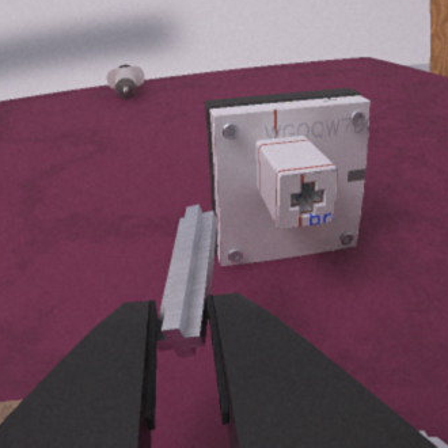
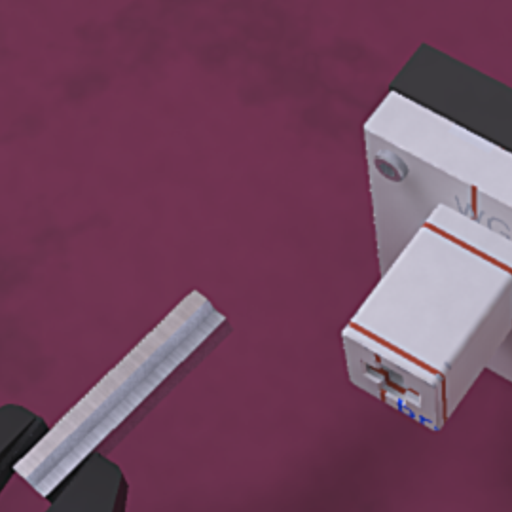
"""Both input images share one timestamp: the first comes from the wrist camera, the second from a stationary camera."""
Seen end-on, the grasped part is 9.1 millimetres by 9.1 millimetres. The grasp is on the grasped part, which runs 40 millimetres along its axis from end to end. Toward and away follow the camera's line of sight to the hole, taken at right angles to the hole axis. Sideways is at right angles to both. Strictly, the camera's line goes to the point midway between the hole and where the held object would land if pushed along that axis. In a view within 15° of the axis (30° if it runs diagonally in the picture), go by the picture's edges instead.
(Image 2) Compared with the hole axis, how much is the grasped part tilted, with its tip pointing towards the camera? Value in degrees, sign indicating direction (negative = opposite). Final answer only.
9
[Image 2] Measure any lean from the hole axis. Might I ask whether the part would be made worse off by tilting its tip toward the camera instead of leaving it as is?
Yes
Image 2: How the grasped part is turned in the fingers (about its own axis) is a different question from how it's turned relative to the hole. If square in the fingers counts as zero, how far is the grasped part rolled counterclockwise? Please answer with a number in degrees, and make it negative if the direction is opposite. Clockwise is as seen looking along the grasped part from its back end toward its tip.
16
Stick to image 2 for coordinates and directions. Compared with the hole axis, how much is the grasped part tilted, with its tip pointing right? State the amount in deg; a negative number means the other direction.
7
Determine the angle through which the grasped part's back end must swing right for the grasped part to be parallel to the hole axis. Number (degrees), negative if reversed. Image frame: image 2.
7
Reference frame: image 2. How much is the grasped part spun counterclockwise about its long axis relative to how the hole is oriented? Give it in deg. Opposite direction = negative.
16
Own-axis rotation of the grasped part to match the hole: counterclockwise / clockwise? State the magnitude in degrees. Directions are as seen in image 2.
16° clockwise
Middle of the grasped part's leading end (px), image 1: (198, 219)
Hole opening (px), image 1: (308, 199)
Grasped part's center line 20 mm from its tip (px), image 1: (190, 272)
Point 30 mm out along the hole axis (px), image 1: (349, 260)
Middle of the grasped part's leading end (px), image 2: (212, 310)
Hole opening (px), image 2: (390, 383)
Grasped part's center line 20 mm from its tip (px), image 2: (124, 397)
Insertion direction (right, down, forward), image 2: [0.54, -0.77, 0.34]
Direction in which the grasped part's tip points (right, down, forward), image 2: [0.67, -0.71, 0.21]
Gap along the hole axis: 4.7 mm
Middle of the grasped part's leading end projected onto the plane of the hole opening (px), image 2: (229, 289)
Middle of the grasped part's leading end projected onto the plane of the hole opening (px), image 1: (197, 211)
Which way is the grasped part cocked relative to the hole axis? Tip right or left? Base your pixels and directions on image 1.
Right
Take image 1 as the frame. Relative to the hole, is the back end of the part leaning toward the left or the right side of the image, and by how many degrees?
Toward the left side, 11 degrees
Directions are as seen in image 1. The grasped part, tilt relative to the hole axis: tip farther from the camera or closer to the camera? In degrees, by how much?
2° closer
